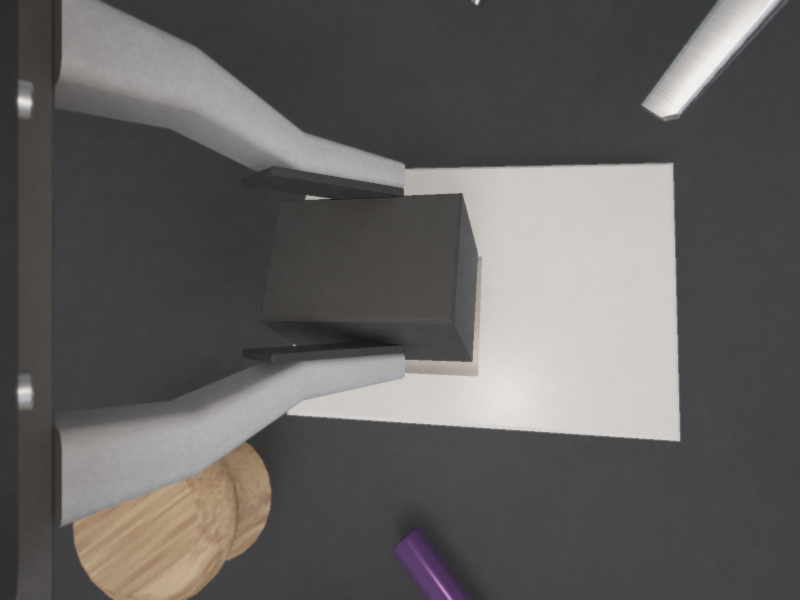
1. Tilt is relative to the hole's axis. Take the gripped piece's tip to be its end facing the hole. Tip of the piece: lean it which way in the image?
Left
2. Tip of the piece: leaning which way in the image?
Right
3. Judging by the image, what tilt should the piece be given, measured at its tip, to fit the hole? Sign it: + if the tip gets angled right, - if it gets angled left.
-3°
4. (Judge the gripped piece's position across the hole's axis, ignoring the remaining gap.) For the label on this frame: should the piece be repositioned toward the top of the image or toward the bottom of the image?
Bottom
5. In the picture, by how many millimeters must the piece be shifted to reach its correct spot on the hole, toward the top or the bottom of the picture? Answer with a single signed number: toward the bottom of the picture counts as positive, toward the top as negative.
+0.8 mm
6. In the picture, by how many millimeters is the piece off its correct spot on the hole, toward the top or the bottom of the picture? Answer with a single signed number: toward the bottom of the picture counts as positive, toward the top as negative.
-0.8 mm
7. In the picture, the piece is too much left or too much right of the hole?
Too much right
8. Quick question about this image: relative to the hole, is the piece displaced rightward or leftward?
It's displaced rightward.
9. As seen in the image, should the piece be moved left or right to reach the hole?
Left
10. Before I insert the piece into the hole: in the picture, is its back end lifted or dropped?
Lifted
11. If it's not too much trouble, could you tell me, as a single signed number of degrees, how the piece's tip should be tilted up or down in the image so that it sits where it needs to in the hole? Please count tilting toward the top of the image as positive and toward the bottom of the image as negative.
+11°
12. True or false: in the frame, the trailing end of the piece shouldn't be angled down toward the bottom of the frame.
False
